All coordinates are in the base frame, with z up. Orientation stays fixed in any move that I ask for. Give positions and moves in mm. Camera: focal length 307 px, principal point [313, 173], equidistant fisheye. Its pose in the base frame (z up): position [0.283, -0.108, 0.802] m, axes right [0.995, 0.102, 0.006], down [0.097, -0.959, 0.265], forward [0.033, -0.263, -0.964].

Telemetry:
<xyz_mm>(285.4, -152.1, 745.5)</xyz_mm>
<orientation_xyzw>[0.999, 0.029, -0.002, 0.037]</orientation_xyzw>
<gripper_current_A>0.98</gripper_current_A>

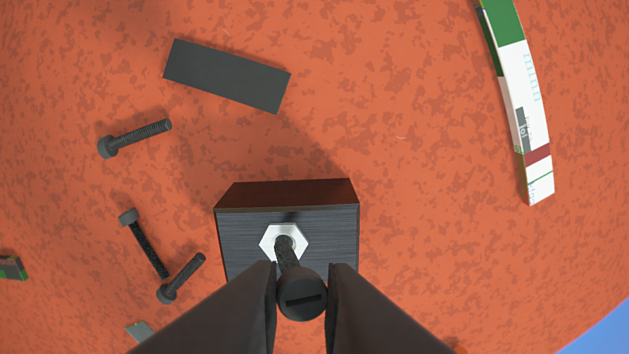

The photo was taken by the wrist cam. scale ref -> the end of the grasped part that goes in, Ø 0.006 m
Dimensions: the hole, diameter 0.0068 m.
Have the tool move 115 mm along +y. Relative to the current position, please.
(0.0, 115.0, 0.0)
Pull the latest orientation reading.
[0.999, 0.029, -0.002, 0.037]
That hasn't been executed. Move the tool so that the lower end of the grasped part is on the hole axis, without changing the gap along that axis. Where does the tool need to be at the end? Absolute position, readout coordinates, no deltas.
(285.4, -154.5, 745.5)
